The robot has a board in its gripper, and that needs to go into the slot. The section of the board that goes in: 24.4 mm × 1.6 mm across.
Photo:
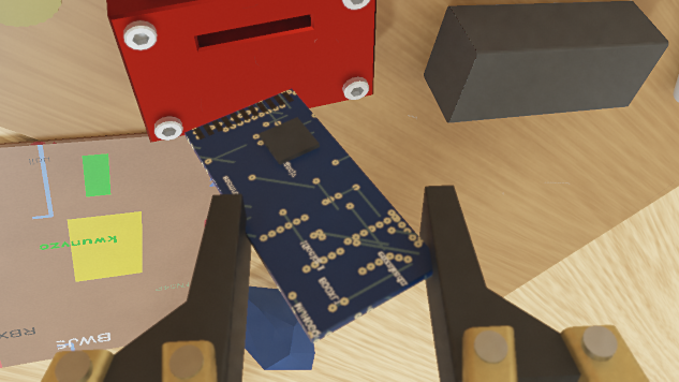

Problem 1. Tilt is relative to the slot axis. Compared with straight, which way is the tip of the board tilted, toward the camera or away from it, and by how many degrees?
Away from the camera, 6°
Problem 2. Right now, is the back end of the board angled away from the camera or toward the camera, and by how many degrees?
Toward the camera, 6 degrees
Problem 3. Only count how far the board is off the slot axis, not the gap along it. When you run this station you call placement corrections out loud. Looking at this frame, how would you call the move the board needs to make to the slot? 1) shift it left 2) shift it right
2
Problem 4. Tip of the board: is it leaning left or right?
Left.
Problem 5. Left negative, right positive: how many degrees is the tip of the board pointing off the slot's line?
-16°
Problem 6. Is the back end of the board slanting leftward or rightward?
It slants rightward.
